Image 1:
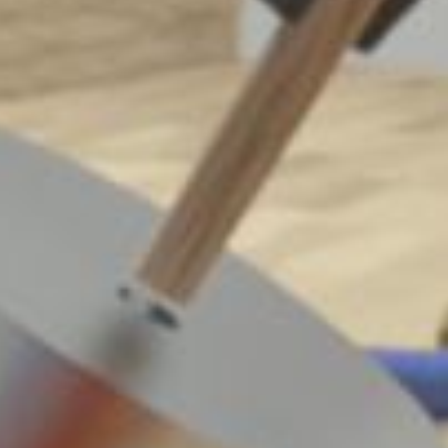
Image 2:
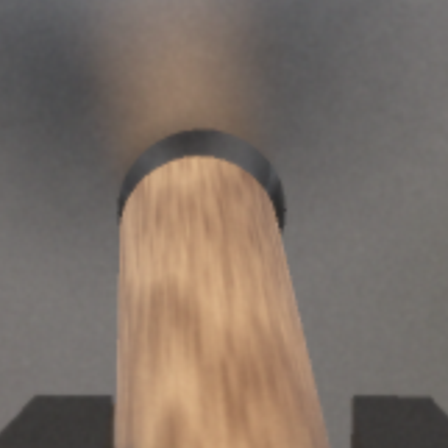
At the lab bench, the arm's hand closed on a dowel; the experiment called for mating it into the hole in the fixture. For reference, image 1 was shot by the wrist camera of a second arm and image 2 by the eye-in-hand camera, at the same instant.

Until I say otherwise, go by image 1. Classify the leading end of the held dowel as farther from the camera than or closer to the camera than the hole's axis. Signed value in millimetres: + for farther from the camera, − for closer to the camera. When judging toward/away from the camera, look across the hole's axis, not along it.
0
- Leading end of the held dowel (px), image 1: (161, 286)
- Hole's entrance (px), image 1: (149, 308)
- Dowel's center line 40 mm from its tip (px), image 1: (297, 61)
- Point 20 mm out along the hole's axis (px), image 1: (213, 202)
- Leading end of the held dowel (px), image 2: (199, 233)
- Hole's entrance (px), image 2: (201, 212)
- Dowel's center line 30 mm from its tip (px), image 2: (215, 395)
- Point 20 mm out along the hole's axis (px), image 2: (212, 305)
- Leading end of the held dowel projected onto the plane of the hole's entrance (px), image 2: (197, 216)
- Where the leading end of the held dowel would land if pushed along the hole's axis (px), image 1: (148, 308)

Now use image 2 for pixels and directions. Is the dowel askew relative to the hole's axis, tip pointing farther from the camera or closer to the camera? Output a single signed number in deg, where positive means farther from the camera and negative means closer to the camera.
0.0
